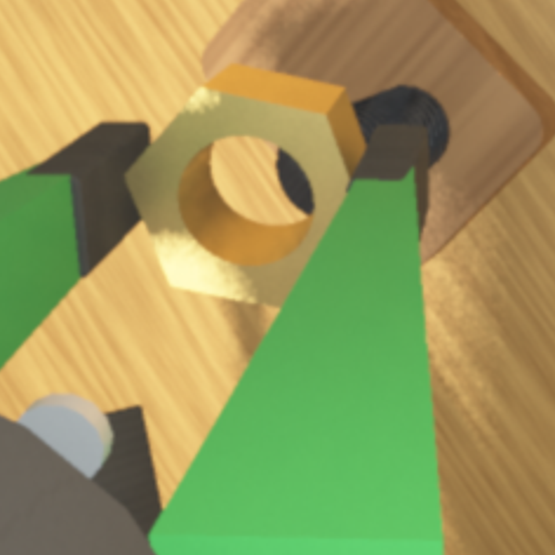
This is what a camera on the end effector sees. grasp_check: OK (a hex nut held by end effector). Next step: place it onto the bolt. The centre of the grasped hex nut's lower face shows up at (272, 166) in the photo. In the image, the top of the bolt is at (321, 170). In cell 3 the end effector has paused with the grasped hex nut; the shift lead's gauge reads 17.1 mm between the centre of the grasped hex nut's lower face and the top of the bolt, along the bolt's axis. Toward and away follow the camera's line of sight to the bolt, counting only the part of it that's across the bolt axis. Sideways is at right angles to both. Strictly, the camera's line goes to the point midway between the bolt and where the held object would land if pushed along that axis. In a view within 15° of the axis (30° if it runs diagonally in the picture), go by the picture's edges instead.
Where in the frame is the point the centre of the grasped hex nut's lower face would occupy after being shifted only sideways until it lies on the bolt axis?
(273, 192)

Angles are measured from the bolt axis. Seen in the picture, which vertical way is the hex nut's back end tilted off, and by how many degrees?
Down, 12°

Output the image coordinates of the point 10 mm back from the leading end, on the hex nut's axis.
(257, 186)

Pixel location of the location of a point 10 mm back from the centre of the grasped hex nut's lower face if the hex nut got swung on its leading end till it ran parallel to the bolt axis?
(240, 180)

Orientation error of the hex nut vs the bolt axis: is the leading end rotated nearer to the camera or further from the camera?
Further

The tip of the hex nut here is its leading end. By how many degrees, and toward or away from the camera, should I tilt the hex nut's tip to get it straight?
12 degrees, toward the camera.

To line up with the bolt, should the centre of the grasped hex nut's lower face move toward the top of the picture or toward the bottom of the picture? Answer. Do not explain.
Down

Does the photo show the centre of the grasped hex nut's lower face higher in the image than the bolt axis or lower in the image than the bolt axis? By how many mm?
3.9 mm higher

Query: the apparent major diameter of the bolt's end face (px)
100

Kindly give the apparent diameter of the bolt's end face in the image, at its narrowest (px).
87

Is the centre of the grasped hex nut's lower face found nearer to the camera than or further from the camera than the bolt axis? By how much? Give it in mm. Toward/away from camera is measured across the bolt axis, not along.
1.9 mm nearer

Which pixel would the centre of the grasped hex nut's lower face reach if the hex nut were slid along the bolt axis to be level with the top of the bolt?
(320, 146)

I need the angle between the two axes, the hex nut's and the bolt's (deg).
17
